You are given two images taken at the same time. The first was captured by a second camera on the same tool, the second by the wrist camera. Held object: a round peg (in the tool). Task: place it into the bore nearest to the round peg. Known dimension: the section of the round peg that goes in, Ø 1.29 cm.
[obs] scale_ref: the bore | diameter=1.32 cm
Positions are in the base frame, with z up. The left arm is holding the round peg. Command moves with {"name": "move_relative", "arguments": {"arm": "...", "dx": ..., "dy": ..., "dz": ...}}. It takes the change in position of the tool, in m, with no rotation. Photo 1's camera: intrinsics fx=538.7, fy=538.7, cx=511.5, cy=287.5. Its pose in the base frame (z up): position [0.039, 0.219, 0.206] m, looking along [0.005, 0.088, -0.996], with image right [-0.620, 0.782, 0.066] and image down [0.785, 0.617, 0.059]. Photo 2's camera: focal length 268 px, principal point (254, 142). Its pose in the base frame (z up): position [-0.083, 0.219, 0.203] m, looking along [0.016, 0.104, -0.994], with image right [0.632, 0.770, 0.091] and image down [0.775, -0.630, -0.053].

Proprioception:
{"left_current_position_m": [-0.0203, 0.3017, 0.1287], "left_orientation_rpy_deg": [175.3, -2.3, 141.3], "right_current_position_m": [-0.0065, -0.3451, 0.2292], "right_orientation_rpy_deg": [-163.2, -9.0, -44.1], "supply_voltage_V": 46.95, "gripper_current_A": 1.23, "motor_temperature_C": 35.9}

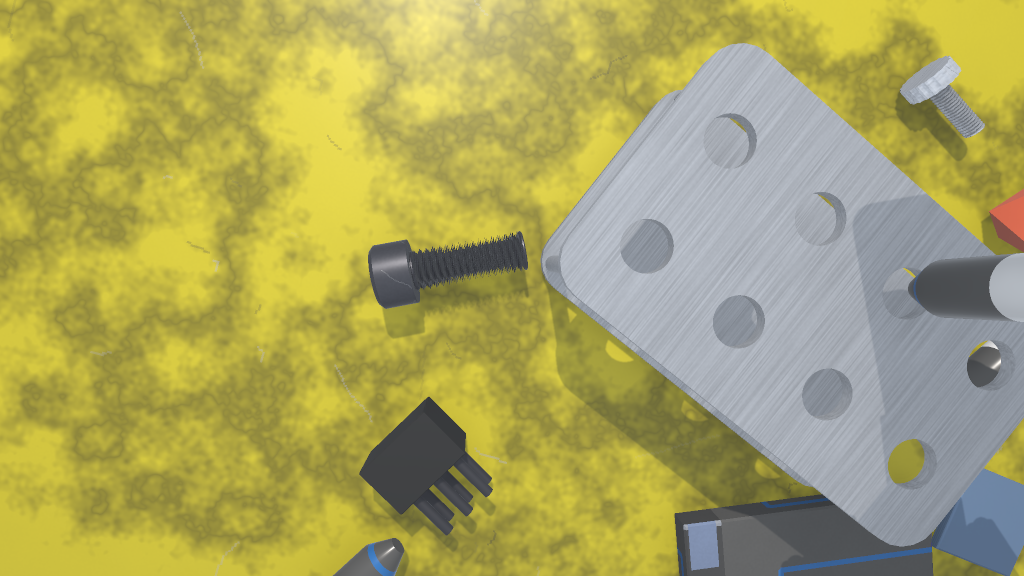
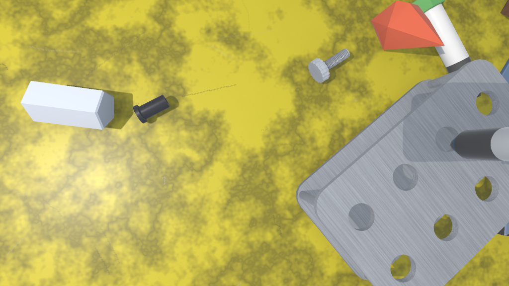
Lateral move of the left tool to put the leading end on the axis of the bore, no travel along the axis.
{"name": "move_relative", "arguments": {"arm": "left", "dx": -0.0009, "dy": 0.0037, "dz": 0.0000}}
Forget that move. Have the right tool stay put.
{"name": "move_relative", "arguments": {"arm": "right", "dx": 0.0000, "dy": 0.0000, "dz": 0.0000}}
